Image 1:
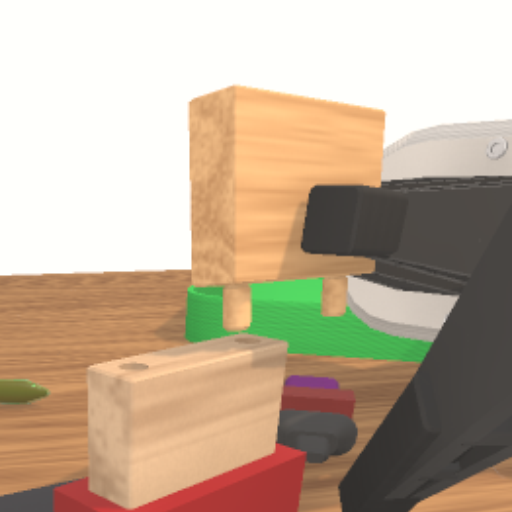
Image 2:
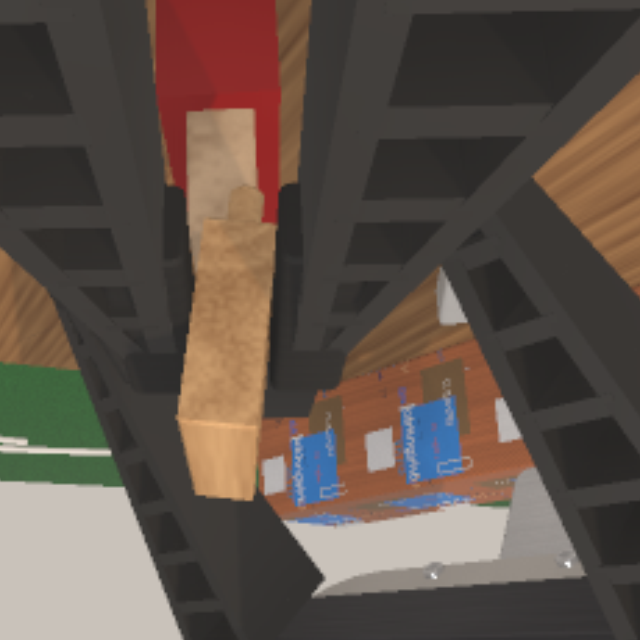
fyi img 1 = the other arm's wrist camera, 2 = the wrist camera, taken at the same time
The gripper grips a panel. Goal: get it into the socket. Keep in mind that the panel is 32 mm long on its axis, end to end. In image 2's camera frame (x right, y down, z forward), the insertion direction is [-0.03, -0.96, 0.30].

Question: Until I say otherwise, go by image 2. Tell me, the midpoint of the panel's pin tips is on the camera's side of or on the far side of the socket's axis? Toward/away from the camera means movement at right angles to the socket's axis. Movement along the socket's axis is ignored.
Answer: Camera's side
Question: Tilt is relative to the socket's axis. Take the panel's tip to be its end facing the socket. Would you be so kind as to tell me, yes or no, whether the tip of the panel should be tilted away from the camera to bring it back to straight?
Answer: No
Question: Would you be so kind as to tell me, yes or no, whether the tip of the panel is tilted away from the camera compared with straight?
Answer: Yes
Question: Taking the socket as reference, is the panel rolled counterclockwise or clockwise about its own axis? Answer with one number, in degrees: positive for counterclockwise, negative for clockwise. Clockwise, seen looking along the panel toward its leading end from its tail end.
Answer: -2
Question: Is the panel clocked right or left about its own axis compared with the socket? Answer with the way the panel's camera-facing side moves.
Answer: Right
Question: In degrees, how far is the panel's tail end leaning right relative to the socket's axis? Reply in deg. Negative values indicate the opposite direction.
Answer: -8
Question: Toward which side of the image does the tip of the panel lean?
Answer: Right
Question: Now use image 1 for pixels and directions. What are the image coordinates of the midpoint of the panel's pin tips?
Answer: x=288, y=322
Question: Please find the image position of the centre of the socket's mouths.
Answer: x=194, y=352
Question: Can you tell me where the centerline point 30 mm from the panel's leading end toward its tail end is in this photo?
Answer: x=293, y=122
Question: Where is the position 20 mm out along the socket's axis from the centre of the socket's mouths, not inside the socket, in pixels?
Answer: x=203, y=214
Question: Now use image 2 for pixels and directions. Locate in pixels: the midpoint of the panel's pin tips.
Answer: x=247, y=243
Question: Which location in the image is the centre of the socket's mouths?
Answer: x=229, y=284
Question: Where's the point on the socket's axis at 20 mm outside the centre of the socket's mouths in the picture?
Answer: x=233, y=402
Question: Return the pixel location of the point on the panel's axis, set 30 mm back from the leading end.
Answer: x=222, y=449
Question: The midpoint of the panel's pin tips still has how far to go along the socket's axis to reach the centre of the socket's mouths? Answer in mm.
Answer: 2.7 mm
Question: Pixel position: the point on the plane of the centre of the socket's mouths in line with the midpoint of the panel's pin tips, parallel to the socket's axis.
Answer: x=246, y=226
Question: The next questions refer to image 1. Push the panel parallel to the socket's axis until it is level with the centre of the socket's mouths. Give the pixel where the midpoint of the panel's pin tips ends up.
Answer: x=286, y=338
